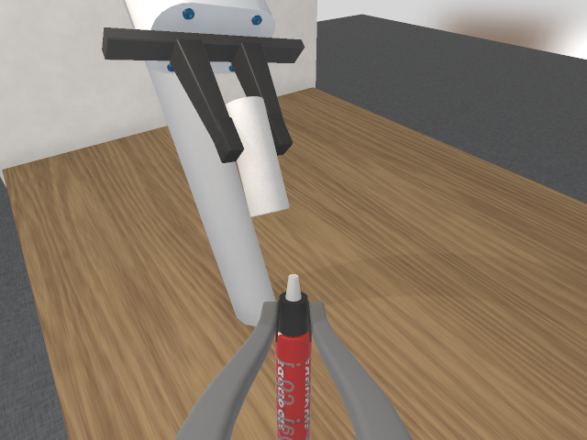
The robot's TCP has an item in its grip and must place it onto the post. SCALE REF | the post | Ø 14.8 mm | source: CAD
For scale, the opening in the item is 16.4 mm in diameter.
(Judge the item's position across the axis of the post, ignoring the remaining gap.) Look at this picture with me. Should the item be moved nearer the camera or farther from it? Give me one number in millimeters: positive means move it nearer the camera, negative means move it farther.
+11 mm

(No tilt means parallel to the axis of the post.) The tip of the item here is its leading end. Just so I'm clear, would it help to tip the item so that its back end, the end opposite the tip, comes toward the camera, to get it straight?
Yes

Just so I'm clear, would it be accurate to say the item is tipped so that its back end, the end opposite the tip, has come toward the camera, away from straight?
No

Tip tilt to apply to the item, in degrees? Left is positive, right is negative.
+13.1°

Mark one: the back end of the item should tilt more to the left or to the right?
right

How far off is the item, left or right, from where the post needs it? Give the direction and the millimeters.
10 mm left

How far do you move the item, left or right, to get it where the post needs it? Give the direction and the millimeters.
10 mm right
